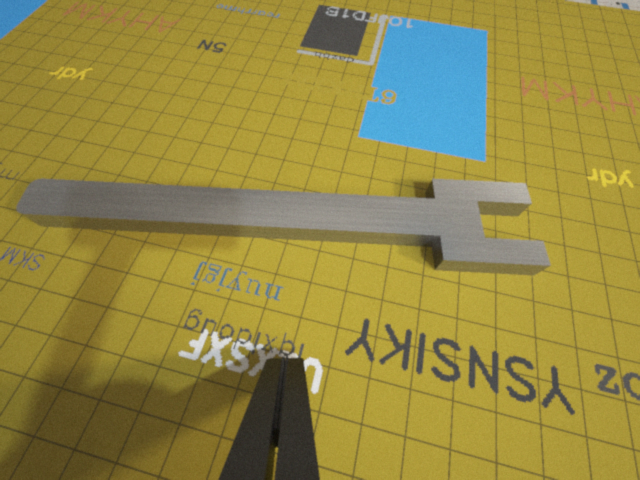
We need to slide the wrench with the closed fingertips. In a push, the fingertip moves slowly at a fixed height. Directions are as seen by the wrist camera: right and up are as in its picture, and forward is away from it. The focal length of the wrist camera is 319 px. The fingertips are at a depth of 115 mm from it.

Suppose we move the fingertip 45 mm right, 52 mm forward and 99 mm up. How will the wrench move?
It slides, and turns counterclockwise by about 25° (seen from above).
